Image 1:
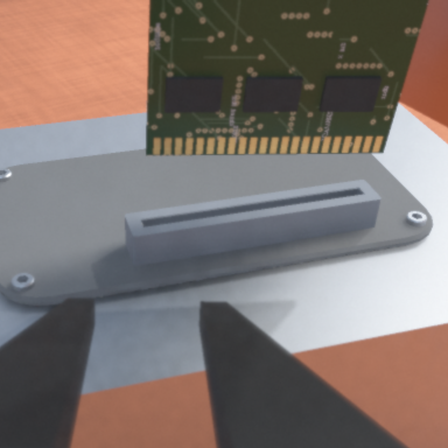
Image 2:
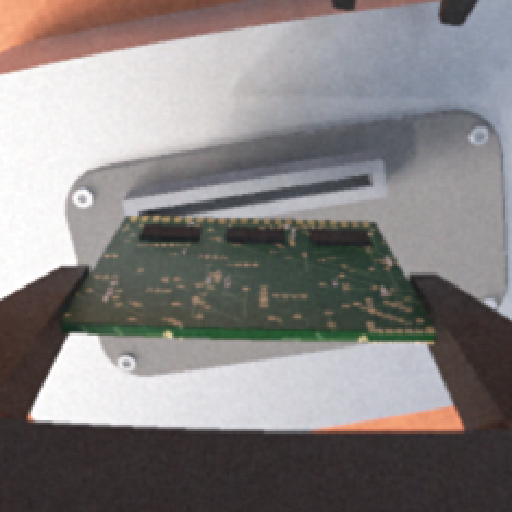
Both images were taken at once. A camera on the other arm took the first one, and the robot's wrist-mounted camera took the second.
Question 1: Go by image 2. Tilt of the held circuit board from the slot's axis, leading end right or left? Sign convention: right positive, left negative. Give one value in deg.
1

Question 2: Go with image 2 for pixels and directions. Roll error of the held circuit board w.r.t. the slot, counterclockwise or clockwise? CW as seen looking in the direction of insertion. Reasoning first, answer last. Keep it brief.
Across its leading end, its midline runs from (128, 219) to (372, 225)
Matched to the slot, that would run from (131, 241) to (372, 203)
So it's rolled about 11° clockwise
So: Clockwise

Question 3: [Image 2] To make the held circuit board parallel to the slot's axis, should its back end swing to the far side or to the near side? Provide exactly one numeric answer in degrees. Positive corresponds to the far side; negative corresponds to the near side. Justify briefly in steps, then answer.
Leading end at (250, 222)
50 mm back along its center line: (248, 328)
If it were straight, that would be at (257, 367)
The difference has a component of 38.4 px to the near side
At about 6.98 px/mm, that's 38.4 / 6.98 = 5.5 mm
Its back end leans asin(5.5 / 50) = 6° that way, so its leading end points to the far side
So: 6
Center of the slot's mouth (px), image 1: (255, 206)
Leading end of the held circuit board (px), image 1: (265, 152)
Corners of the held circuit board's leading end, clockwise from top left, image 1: (147, 151), (378, 149), (381, 153), (147, 156)
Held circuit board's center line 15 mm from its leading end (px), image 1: (277, 82)
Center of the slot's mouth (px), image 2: (255, 198)
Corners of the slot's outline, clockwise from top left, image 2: (138, 211), (371, 174), (372, 186), (141, 222)
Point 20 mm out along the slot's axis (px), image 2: (257, 237)
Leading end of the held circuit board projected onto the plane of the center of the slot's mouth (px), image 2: (250, 200)
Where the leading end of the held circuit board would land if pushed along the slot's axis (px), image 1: (260, 204)
